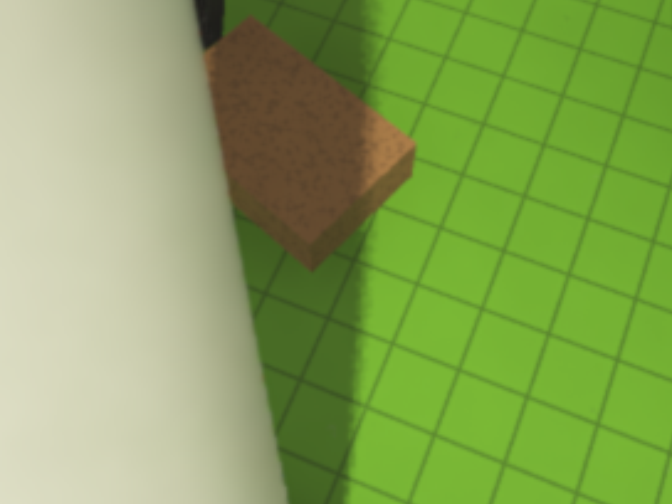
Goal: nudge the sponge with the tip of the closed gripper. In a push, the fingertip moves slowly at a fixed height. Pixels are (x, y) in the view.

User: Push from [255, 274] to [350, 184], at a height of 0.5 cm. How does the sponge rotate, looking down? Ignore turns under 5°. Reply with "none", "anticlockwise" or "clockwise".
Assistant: anticlockwise
